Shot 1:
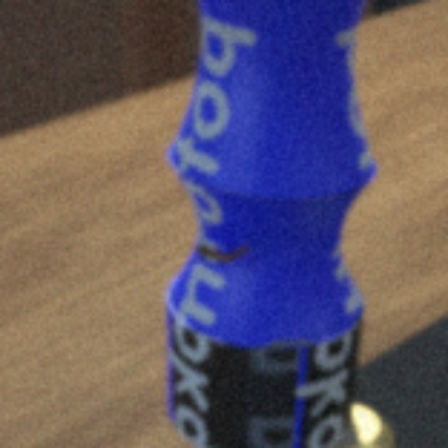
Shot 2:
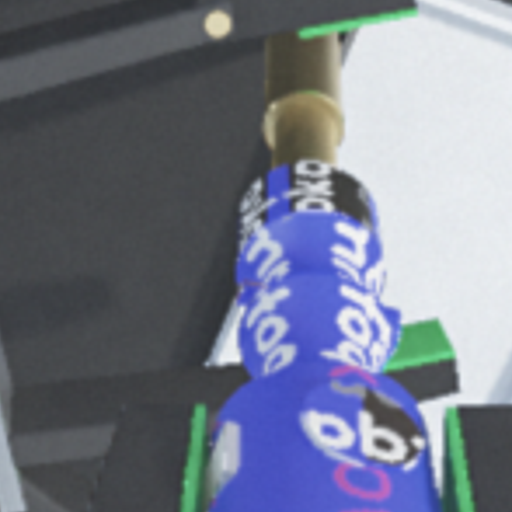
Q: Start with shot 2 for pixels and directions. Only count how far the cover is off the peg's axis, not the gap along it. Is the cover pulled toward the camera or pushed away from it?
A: pulled
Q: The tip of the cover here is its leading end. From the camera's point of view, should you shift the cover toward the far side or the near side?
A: The far side
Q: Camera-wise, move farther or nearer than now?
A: Farther
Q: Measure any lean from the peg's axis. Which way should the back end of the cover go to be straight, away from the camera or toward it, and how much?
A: Toward the camera, 2 degrees.
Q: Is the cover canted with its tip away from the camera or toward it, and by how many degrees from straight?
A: Tip toward the camera, 2°
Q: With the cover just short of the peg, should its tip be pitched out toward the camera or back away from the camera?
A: Back away from the camera
